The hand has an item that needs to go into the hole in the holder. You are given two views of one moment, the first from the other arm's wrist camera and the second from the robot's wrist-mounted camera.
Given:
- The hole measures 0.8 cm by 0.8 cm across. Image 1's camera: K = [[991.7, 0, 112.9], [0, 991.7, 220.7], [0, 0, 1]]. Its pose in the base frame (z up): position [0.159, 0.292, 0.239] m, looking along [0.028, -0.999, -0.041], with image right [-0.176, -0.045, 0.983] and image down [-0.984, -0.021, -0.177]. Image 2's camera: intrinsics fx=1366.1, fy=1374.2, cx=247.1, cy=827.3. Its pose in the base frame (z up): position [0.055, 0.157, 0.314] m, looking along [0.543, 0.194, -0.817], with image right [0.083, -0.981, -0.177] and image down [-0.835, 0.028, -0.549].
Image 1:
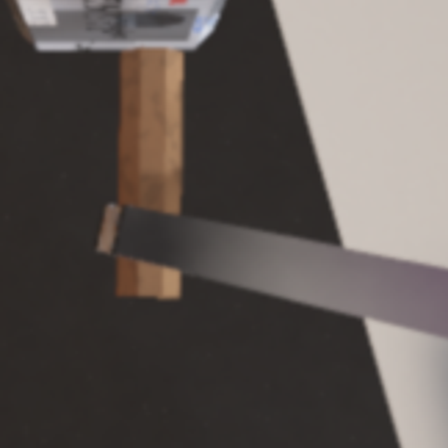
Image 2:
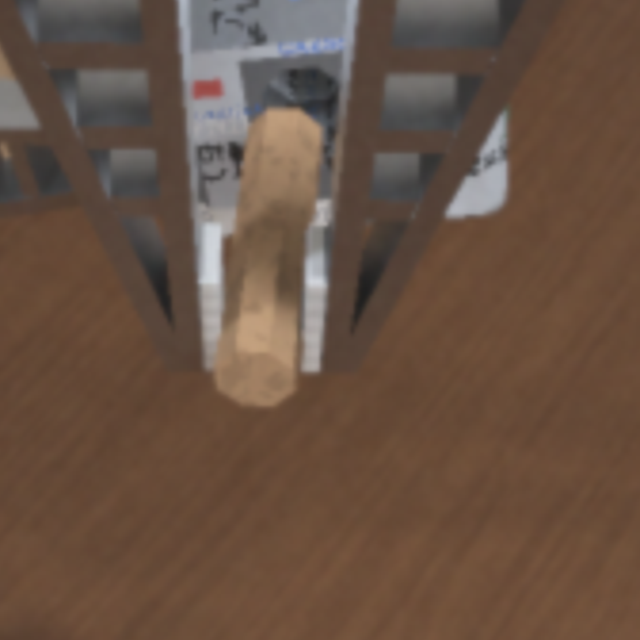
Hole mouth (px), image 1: [150, 20]
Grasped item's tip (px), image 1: [151, 54]
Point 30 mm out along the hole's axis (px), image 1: [151, 274]
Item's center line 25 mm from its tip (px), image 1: [148, 268]
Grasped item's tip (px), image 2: [285, 139]
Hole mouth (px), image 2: [304, 105]
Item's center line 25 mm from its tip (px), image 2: [258, 350]
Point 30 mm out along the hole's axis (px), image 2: [292, 349]
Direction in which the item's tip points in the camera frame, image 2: [0.11, -0.92, 0.37]
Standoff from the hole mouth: 4.3 mm
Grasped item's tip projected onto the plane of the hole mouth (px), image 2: [287, 107]
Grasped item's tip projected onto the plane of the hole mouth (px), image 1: [150, 17]

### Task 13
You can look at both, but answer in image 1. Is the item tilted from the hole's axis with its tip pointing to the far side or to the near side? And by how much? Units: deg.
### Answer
Far side, 3 degrees

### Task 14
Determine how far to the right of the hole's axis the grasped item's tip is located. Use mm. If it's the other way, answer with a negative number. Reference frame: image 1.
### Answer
0.1

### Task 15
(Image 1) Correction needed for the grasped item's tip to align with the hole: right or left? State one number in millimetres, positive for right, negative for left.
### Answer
-0.1

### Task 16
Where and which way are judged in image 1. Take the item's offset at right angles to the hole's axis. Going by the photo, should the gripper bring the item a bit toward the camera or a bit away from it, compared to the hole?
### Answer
A bit away from the camera, 1.7 mm.

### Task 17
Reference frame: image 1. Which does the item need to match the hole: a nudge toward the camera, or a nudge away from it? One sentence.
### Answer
It needs a nudge away from the camera.
